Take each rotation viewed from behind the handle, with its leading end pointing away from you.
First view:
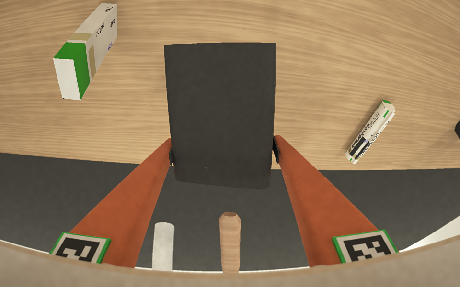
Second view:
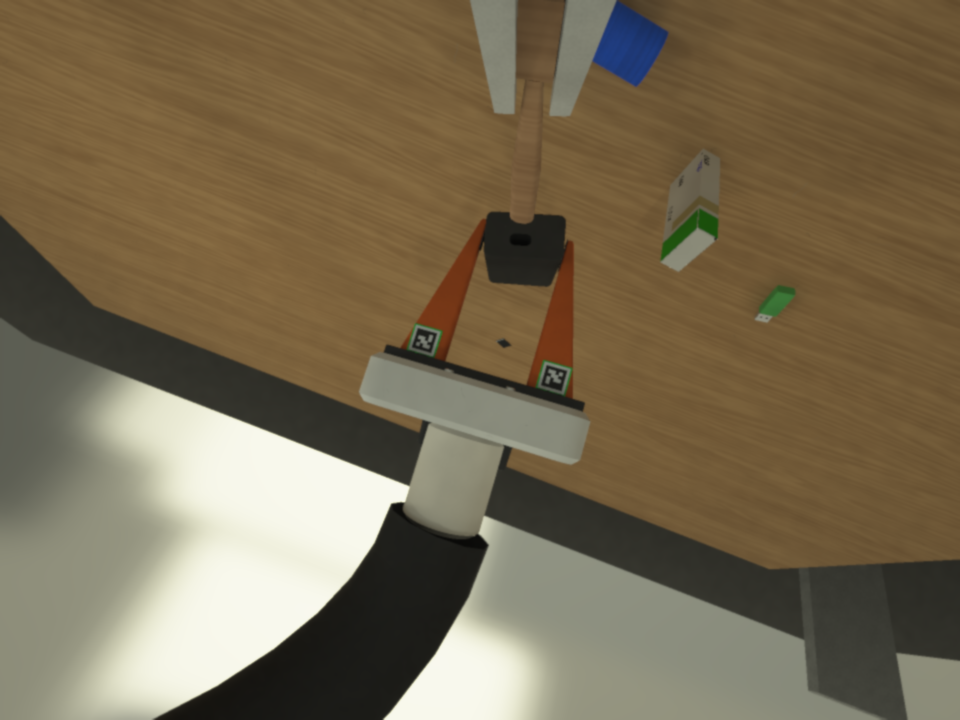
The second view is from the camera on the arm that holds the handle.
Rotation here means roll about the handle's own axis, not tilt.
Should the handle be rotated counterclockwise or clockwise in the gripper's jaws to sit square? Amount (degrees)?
6° counterclockwise
